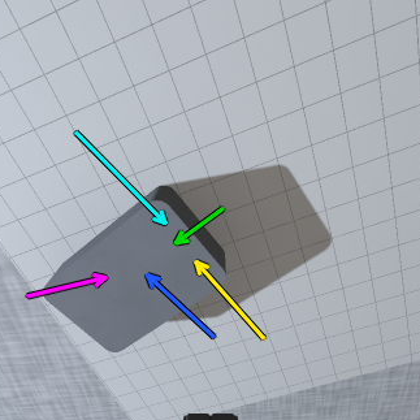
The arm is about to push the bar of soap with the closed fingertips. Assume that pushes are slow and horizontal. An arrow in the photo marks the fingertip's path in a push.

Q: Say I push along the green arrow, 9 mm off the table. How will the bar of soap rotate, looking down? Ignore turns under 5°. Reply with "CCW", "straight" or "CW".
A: straight
